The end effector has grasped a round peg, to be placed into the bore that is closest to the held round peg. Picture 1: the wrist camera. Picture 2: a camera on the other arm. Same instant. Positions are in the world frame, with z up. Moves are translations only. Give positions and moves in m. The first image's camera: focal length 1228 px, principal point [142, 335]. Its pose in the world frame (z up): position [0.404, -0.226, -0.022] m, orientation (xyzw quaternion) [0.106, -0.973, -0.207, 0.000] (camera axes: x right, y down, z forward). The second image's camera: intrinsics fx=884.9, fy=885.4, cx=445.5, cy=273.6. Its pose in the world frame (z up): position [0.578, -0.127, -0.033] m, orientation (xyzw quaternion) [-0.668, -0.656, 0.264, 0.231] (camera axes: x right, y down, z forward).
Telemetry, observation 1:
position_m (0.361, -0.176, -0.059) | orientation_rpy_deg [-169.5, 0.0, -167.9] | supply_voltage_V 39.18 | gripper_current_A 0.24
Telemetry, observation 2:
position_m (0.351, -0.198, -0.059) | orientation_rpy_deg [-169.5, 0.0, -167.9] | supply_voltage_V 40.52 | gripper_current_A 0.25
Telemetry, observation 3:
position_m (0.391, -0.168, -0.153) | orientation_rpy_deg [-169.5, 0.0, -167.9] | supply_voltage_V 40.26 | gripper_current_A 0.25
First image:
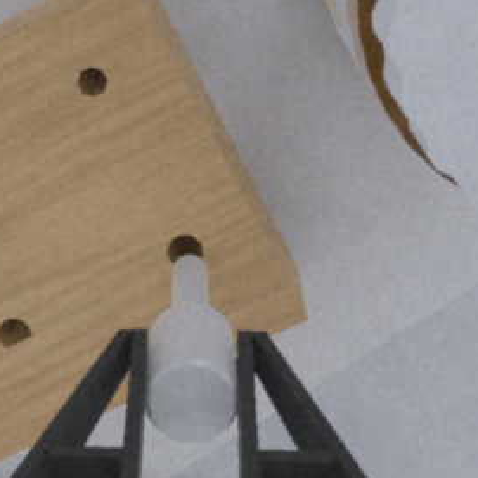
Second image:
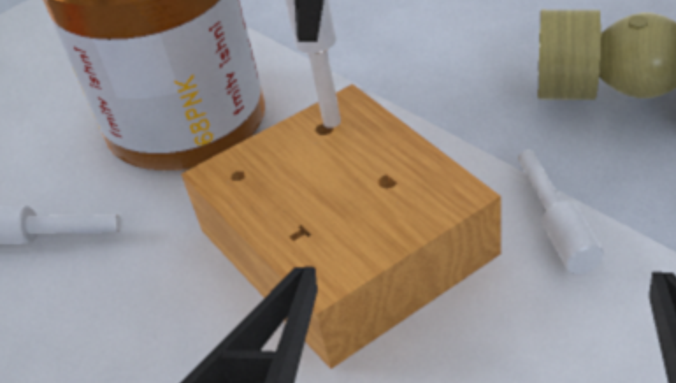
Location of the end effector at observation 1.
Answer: (0.361, -0.176, -0.059)
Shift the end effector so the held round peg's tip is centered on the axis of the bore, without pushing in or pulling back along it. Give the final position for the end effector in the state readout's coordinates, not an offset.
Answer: (0.392, -0.170, -0.153)
